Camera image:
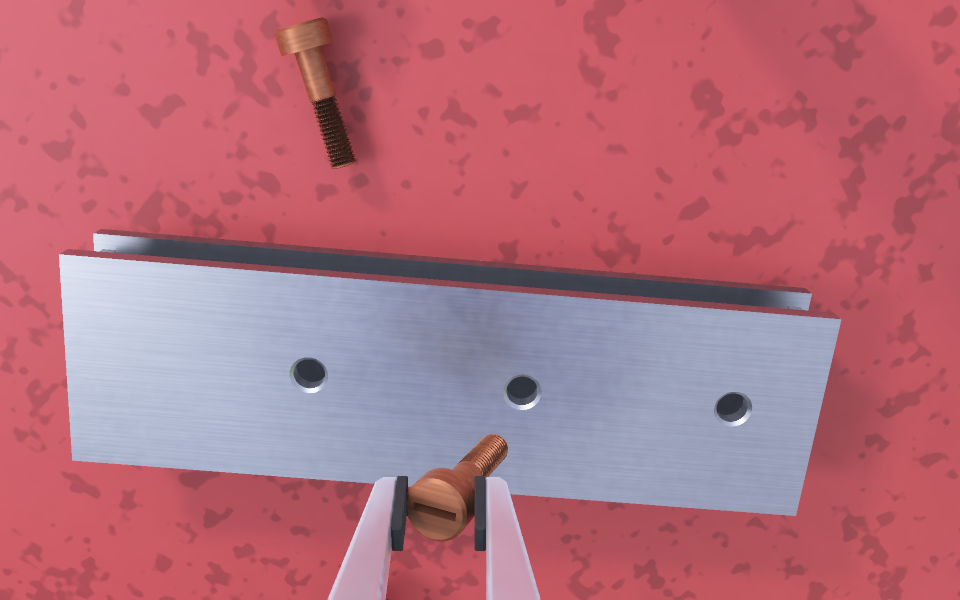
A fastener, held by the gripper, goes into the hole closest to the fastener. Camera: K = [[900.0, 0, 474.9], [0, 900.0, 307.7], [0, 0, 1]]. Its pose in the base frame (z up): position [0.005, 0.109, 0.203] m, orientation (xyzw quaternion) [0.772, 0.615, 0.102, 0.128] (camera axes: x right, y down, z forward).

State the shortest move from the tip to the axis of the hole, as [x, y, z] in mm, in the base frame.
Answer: [-1.5, 6.9, 0.0]
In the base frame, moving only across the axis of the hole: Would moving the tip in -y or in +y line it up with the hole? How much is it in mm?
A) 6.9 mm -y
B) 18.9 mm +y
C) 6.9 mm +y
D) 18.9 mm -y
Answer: C
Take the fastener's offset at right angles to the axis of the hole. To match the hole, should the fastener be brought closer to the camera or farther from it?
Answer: Closer
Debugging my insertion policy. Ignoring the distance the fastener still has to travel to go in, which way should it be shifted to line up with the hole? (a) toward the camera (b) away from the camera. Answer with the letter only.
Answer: a
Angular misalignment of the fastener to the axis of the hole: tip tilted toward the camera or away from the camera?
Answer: away
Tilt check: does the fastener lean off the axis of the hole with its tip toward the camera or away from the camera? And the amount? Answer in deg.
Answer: away, 7.5 deg
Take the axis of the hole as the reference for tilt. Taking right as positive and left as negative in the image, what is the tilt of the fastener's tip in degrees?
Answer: 20.0°
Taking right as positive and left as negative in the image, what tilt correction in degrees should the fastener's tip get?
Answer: -20.0°
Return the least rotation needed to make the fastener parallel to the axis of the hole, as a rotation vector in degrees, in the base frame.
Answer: [-19, 10, 0]
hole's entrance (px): (522, 392)
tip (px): (494, 447)
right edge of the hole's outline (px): (538, 391)
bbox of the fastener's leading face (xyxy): [481, 433, 508, 460]
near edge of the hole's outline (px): (521, 377)
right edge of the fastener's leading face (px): (508, 448)
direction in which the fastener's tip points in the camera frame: [0.35, -0.21, 0.91]
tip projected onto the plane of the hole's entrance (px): (492, 404)
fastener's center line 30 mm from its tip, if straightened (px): (498, 531)
